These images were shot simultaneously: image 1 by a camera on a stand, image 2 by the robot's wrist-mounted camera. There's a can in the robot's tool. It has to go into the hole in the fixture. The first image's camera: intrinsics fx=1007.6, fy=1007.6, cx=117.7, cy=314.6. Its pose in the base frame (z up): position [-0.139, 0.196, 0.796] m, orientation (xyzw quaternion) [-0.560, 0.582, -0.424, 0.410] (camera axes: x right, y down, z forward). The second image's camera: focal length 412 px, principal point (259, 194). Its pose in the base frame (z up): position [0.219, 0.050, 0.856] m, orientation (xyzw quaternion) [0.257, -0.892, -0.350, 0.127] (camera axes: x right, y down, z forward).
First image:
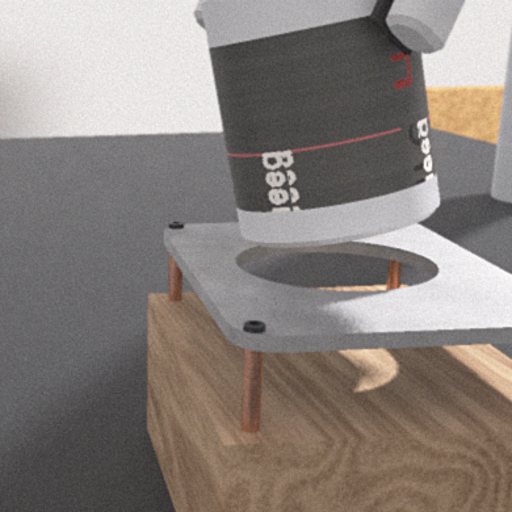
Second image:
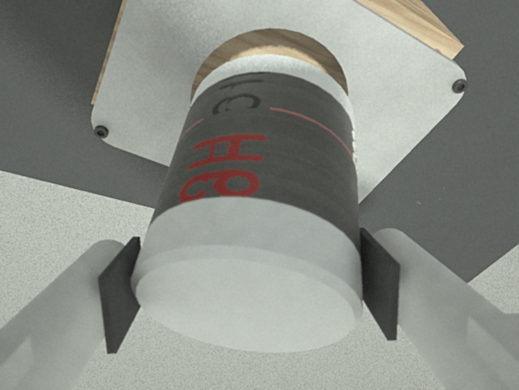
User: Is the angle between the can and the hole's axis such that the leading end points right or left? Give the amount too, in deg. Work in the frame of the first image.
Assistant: 12° right
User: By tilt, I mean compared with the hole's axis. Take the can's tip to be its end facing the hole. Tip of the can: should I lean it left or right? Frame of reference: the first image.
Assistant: Left.
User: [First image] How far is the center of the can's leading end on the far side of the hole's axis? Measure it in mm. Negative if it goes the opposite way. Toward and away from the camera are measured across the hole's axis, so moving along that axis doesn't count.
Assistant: 0.4
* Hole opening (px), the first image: (335, 263)
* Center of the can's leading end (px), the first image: (339, 223)
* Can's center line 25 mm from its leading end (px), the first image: (327, 143)
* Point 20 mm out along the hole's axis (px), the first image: (339, 199)
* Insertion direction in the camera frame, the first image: [0.00, 0.95, 0.30]
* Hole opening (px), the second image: (269, 106)
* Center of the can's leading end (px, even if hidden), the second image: (271, 123)
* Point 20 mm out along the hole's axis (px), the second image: (273, 136)
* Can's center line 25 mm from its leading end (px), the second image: (264, 173)
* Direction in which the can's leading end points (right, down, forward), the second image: [0.12, -0.77, 0.62]
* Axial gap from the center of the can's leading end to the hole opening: 12.6 mm
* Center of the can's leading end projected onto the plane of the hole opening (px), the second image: (269, 105)
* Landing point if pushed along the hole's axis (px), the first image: (336, 262)
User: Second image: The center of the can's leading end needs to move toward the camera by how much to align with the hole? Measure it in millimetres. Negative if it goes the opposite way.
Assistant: -0.5
